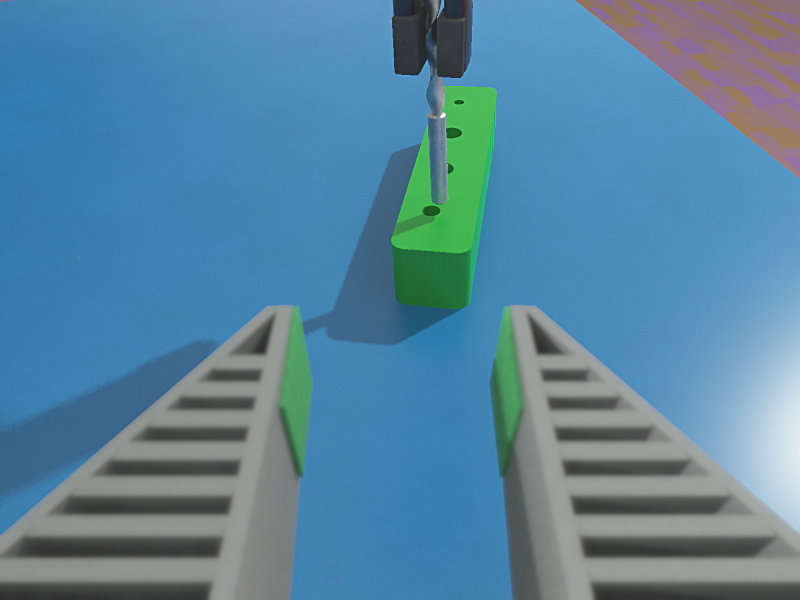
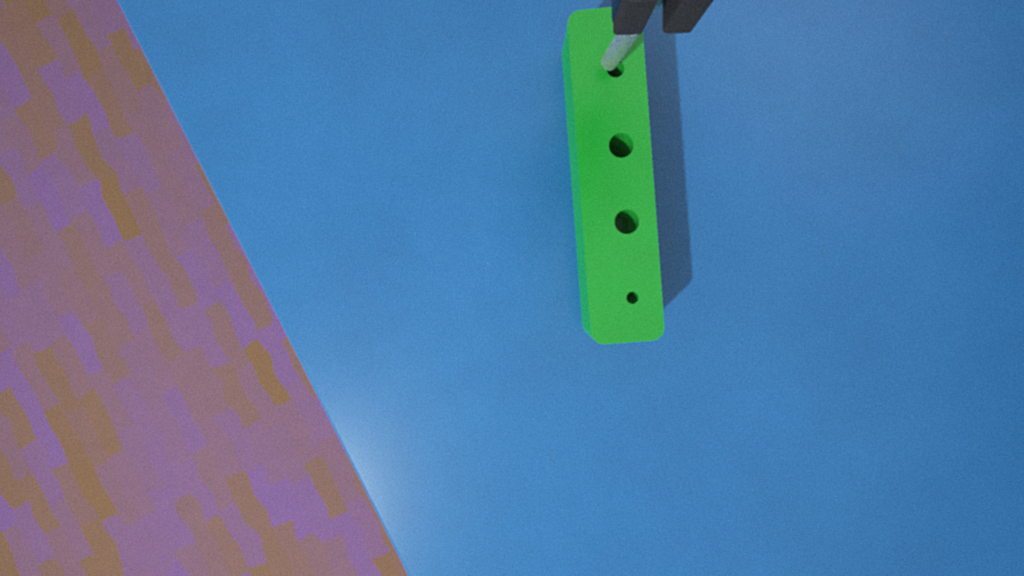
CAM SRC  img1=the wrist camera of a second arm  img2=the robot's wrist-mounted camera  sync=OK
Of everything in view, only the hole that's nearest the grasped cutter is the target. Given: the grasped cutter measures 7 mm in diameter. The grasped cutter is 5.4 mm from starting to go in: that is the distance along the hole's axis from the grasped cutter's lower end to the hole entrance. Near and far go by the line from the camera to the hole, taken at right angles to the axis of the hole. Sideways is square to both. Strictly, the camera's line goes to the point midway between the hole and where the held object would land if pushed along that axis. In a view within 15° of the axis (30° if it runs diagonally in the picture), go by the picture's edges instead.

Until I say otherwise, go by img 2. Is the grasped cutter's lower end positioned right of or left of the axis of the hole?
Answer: left

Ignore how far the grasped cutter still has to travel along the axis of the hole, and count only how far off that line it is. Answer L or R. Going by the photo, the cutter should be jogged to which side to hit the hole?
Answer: R

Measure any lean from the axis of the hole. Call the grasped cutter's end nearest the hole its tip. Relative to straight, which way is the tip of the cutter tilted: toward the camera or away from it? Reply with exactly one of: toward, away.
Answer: away

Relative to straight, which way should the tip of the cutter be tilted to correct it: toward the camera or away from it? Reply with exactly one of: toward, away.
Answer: toward

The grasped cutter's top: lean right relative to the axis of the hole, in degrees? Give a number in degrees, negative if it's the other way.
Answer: 4

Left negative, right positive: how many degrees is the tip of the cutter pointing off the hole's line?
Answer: -4°
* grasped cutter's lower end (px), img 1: [439, 201]
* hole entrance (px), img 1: [431, 210]
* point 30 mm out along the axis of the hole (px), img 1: [430, 146]
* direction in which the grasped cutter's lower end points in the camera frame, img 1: [0.07, 0.79, 0.61]
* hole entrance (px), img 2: [615, 68]
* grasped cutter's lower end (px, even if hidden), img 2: [609, 62]
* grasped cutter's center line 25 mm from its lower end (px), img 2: [624, 38]
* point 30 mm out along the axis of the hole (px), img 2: [631, 34]
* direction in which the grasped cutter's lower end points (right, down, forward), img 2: [-0.02, -0.10, 0.99]
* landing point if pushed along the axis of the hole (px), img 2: [606, 67]
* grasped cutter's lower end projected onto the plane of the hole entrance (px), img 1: [439, 212]
